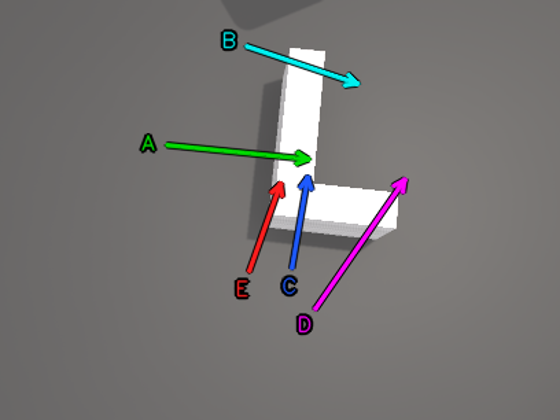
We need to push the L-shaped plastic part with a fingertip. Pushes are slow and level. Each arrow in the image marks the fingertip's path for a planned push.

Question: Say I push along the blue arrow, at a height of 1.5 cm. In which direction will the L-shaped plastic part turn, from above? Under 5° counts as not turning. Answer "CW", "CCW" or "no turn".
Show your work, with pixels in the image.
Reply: The push goes from [291, 267] to [307, 177].
In the image, it goes mostly up.
The center of mass is at [311, 165].
The push's line passes through the center of mass.
Pushing up, through the center of mass, slides it with almost no turn.
Answer: no turn
